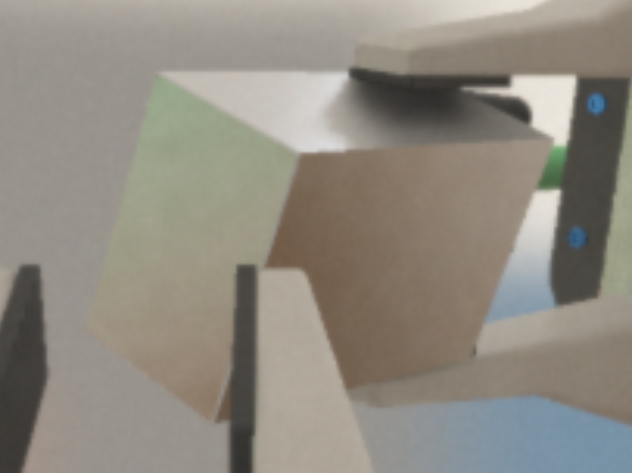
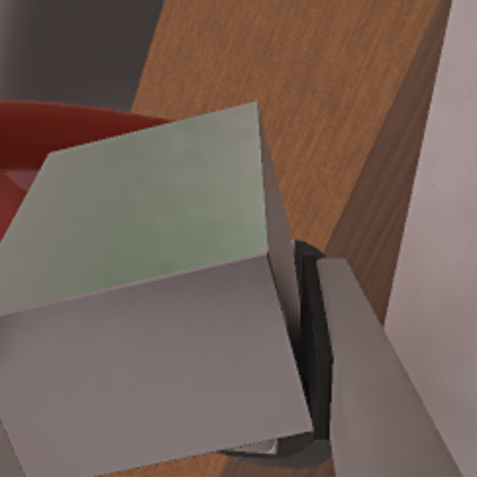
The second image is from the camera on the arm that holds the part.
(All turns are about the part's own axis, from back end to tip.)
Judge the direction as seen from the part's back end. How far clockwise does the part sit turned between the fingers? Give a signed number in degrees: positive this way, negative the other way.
-14.5
